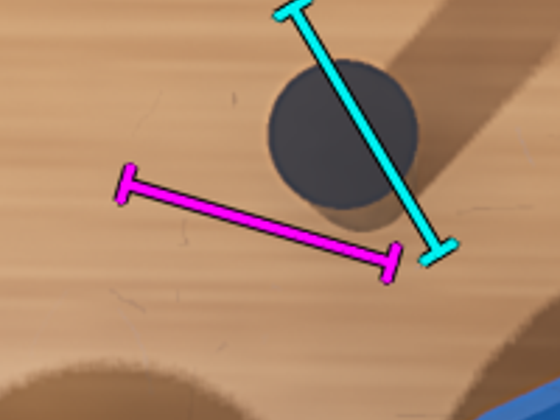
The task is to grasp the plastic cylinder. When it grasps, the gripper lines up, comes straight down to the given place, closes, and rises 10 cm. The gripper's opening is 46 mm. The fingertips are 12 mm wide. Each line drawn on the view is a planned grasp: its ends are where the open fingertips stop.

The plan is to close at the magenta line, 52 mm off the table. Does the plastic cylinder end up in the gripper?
No
